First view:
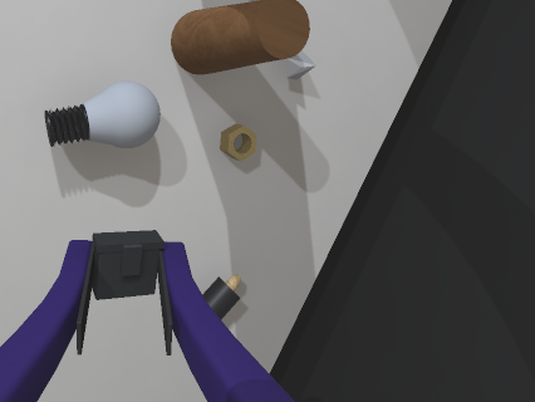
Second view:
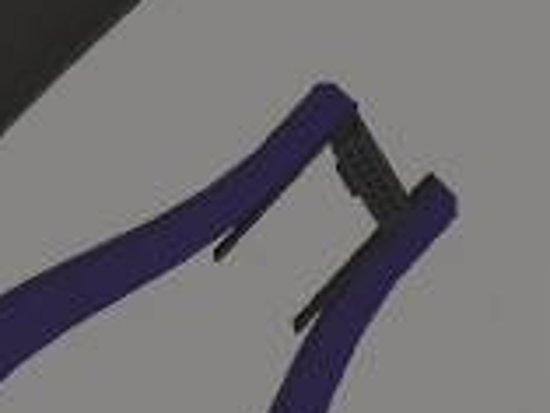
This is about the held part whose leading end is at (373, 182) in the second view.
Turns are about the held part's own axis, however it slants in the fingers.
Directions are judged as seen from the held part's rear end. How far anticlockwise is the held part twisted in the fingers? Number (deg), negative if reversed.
16

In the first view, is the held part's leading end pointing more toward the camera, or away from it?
Away

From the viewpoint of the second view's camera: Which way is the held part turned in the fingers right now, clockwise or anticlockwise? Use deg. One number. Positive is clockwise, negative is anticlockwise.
16

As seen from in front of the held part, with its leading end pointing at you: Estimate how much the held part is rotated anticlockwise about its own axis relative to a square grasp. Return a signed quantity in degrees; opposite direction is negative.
-16

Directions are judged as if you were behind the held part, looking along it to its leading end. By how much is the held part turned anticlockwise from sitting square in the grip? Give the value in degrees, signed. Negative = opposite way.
16
